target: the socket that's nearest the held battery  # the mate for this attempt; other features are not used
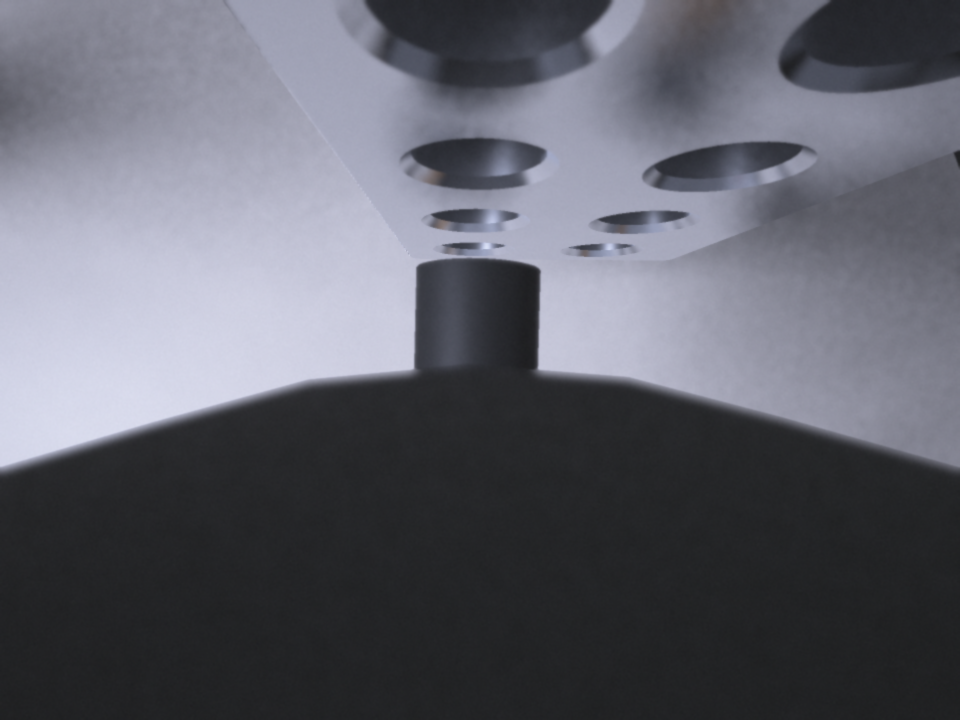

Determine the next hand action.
Move the held battery 3 mm nearer to the camera. Then push it straight in.
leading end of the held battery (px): [478, 267]
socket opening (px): [479, 167]
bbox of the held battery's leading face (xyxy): [416, 256, 540, 276]
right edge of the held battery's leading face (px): [540, 269]
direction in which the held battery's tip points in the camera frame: [0.02, -1.00, -0.02]
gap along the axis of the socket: 14 mm
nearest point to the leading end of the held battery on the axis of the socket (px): [478, 265]
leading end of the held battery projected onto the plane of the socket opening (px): [478, 174]
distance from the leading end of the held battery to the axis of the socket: 3 mm
